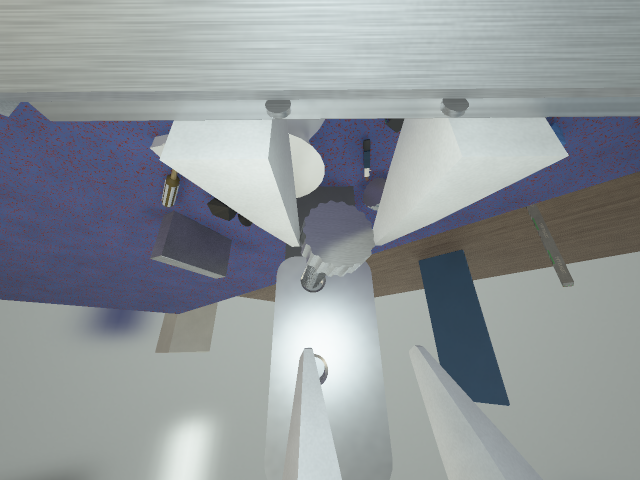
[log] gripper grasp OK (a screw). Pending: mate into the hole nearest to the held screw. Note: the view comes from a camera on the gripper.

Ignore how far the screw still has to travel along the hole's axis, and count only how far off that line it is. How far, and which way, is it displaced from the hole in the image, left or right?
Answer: 2 mm left
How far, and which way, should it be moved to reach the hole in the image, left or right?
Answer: 2 mm right
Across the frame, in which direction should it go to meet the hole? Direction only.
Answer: right
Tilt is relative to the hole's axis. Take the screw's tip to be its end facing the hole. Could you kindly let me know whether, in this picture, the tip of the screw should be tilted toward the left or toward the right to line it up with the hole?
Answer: The tip should be tilted toward the right.
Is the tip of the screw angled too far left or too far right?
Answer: Too far left
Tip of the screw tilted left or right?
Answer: Left
